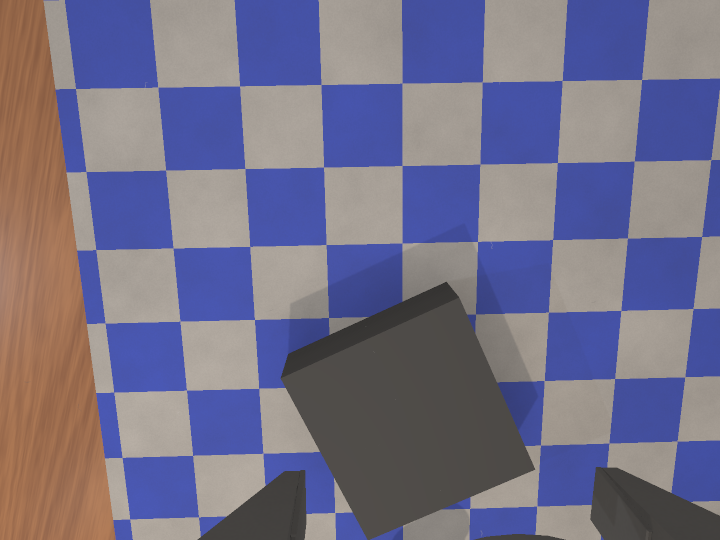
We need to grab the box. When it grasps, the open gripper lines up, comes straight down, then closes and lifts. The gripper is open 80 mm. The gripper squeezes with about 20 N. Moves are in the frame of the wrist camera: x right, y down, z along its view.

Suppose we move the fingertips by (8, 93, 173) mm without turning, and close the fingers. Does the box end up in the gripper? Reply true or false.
false

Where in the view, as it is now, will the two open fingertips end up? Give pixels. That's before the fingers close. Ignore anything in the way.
(348, 524) and (478, 522)

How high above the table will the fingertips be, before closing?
10 mm
